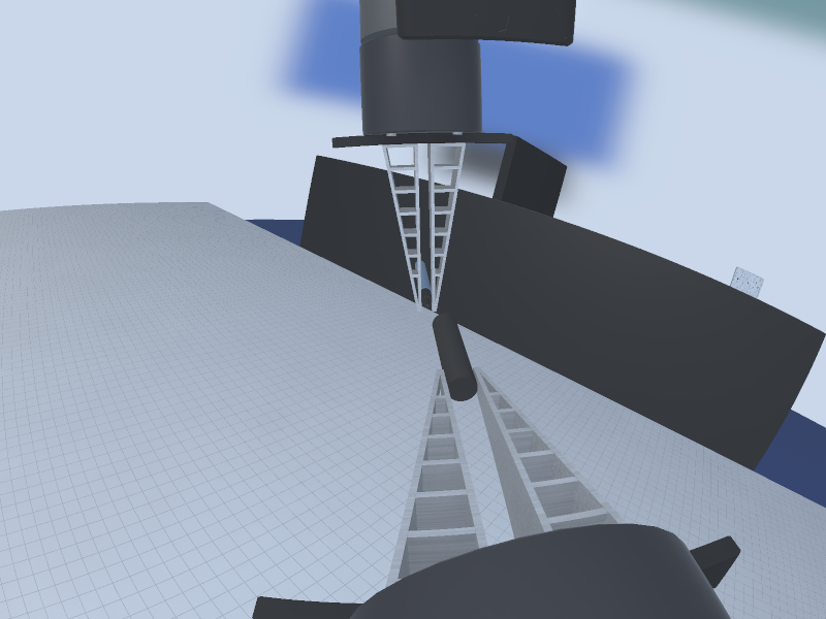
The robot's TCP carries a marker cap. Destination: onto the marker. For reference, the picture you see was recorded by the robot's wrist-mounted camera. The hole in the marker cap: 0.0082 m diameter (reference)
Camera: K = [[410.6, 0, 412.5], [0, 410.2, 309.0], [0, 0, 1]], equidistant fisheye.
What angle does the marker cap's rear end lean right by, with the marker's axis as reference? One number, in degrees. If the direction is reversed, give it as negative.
+1
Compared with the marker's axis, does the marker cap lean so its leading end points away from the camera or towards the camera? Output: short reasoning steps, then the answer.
Leading end at x=444, y=323
50 mm back along its center line: x=462, y=388
If it were straight, that would be at x=457, y=373
The difference has a component of 15.9 px away from the camera
At about 2.29 px/mm, that's 15.9 / 2.29 = 6.9 mm
Its rear end leans asin(6.9 / 50) = 8° that way, so its leading end points towards the camera
Answer: towards
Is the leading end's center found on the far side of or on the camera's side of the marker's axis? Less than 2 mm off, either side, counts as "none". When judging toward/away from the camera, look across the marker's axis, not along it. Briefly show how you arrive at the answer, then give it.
Leading end at x=444, y=323, marker at x=427, y=305
Gap along the axis ≈ 49.5 mm
Pushed straight on, it lands at x=435, y=293
Its miss has a component of 10.5 px towards the camera
Scale that way ≈ 1.59 px/mm
Offset = 10.5 / 1.59 = 6.6 mm
Answer: camera's side
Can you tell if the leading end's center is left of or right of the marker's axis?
right
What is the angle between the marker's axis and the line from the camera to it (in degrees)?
19
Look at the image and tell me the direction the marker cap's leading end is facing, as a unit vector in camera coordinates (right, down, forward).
[-0.07, -0.46, 0.89]
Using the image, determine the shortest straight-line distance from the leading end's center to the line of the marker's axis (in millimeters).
9.2
